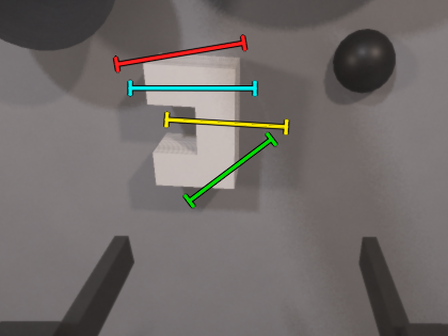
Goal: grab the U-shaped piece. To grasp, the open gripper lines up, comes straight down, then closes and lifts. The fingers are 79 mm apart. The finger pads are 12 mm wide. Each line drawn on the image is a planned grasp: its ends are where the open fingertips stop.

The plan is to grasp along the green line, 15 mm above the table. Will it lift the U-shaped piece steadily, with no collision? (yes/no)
no
